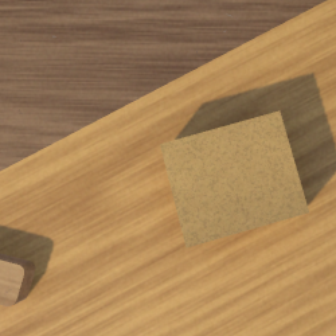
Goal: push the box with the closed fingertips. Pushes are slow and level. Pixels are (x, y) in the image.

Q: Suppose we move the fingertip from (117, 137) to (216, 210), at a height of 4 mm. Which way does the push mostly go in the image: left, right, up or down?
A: right

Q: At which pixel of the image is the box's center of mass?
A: (234, 178)

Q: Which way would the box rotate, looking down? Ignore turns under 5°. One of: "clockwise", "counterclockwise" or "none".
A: counterclockwise
